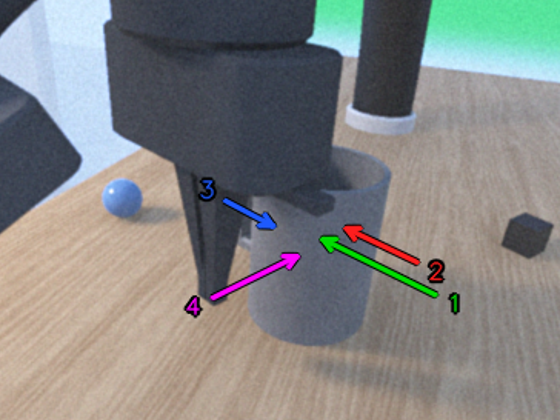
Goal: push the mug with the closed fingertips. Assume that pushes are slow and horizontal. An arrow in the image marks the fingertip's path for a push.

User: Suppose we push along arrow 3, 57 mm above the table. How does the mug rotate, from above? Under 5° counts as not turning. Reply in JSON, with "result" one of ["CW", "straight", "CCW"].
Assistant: {"result": "CCW"}
